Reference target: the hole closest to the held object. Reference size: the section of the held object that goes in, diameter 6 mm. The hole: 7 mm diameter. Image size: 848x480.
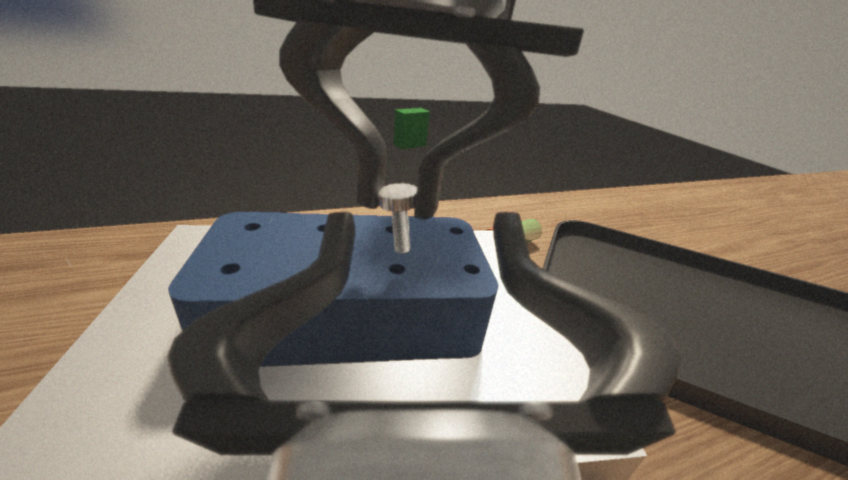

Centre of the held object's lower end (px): (402, 249)

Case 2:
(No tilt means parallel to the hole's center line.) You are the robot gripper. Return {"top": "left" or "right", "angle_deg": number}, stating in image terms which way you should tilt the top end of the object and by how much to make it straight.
{"top": "right", "angle_deg": 8}

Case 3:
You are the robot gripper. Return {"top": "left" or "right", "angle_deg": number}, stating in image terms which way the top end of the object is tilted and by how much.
{"top": "left", "angle_deg": 8}
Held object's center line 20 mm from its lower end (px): (398, 201)
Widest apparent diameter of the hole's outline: 17 px
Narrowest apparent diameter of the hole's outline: 10 px

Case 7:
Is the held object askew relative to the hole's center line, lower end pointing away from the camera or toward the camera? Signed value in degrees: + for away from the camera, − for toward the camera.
-2
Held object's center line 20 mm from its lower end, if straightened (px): (406, 202)

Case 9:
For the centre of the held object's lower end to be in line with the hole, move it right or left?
Left

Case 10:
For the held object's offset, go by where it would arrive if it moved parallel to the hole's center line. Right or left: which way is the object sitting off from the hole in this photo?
right

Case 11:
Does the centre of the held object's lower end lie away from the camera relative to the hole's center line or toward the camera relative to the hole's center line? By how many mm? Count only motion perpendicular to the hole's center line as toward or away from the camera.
Toward, 2 mm
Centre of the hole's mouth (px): (397, 269)
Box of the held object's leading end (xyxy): [395, 245, 410, 253]
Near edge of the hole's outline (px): (396, 274)
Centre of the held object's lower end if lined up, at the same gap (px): (398, 246)
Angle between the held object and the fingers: 9°
